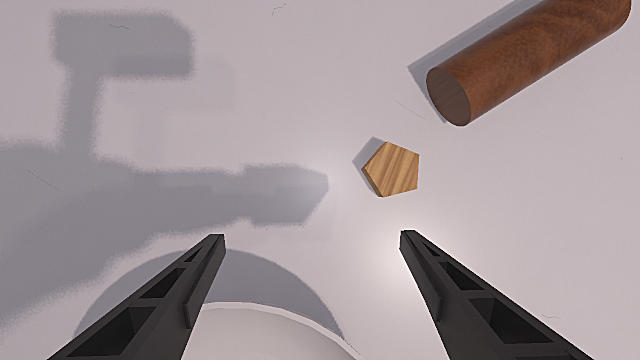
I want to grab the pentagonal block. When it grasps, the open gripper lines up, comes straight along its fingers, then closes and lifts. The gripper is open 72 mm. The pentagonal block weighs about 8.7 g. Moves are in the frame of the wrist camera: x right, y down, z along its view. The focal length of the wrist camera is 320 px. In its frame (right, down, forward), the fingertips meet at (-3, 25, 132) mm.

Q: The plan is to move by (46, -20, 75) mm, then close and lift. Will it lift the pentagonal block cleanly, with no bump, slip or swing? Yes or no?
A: Yes

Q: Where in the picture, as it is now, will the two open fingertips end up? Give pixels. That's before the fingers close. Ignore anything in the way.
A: (331, 189) and (442, 187)

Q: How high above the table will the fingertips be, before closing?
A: 10 mm
